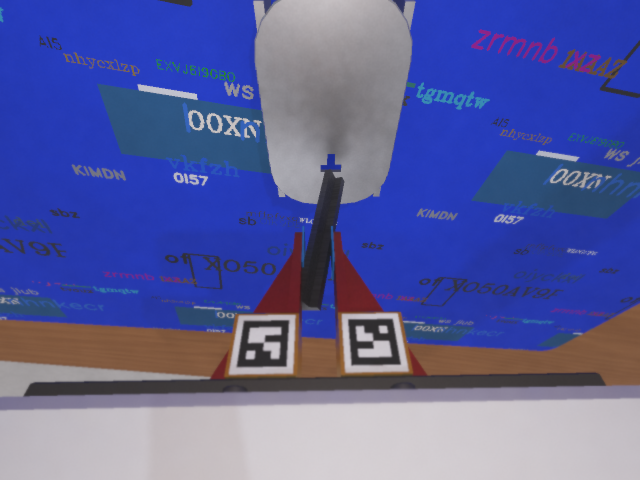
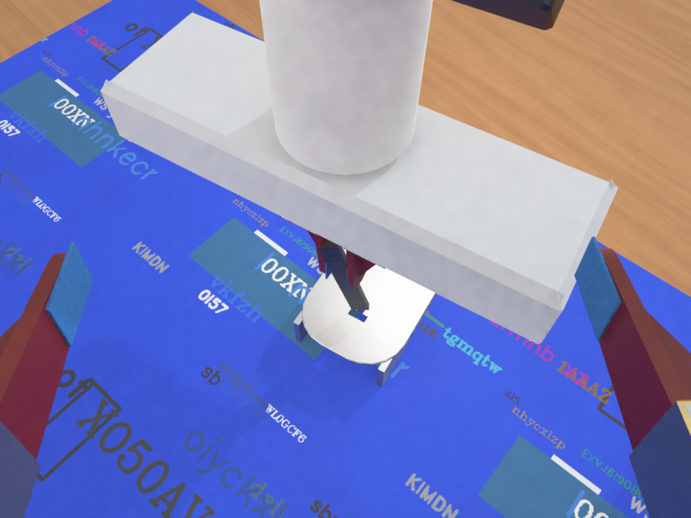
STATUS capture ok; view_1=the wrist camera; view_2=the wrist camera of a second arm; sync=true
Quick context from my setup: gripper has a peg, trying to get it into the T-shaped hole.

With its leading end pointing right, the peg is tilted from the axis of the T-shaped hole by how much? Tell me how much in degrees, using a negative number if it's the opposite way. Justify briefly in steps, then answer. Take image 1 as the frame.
Leading end at [331, 176]
50 mm back along its center line: [307, 289]
If it were straight, that would be at [337, 279]
The difference has a component of 31.9 px left
At about 3.17 px/mm, that's 31.9 / 3.17 = 10.1 mm
Its tail end leans asin(10.1 / 50) = 12° that way, so its leading end points right
So: 12

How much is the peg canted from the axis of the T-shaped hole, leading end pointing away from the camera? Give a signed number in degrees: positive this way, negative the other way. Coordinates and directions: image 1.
-9

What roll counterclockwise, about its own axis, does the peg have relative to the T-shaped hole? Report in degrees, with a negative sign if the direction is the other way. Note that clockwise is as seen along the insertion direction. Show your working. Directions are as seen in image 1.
Across its leading end, its midline runs from [322, 178] to [340, 174]
Matched to the T-shaped hole, that would run from [322, 175] to [341, 177]
So it's rolled about 24° counterclockwise
So: 24
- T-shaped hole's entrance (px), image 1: [331, 163]
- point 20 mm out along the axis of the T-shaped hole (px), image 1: [332, 194]
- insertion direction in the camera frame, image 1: [-0.02, -0.75, 0.66]
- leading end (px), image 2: [361, 301]
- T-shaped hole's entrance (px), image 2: [360, 311]
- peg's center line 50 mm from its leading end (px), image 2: [333, 246]
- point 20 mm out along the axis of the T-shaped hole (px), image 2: [361, 289]
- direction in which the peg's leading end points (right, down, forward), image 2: [0.24, 0.49, 0.84]
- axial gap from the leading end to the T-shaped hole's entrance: 9.0 mm
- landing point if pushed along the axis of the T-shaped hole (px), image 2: [360, 311]
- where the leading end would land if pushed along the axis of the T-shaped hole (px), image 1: [331, 163]

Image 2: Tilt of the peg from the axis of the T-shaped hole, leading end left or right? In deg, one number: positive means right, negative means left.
14
